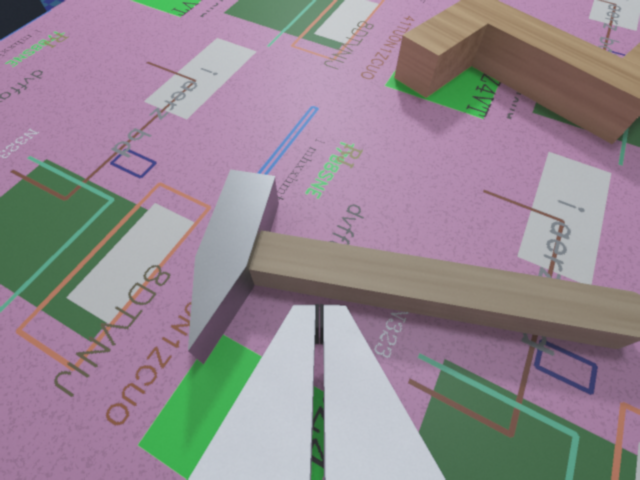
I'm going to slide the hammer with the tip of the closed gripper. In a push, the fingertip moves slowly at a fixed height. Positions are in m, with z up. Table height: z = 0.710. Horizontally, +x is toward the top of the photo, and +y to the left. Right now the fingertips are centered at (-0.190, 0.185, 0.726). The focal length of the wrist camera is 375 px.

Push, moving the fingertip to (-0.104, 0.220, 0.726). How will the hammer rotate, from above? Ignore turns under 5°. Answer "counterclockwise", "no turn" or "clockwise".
counterclockwise

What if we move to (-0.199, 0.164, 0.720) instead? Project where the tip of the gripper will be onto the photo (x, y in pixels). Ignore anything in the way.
(373, 340)

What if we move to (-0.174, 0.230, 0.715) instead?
(218, 286)

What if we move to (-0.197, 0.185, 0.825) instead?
(321, 141)

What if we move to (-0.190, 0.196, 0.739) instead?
(289, 300)

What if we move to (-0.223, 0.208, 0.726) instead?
(253, 403)
